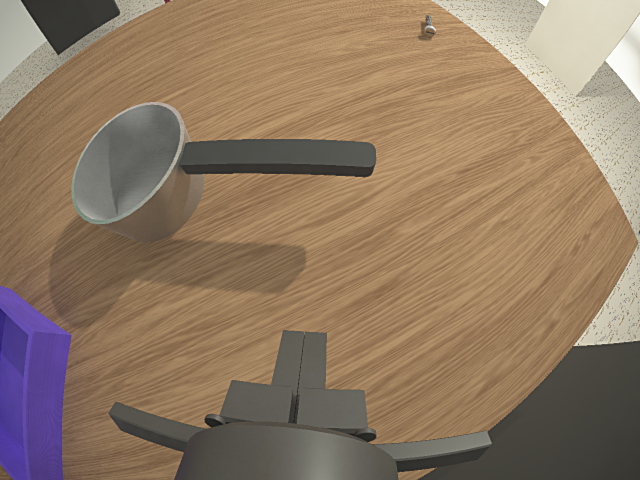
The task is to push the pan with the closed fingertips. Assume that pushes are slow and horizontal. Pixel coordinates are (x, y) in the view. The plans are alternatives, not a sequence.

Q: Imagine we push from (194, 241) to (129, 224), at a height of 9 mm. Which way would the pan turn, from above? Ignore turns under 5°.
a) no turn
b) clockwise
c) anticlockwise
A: b

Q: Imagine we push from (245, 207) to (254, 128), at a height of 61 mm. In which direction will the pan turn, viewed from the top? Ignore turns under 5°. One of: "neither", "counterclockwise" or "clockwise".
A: counterclockwise

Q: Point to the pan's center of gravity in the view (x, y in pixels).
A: (152, 178)
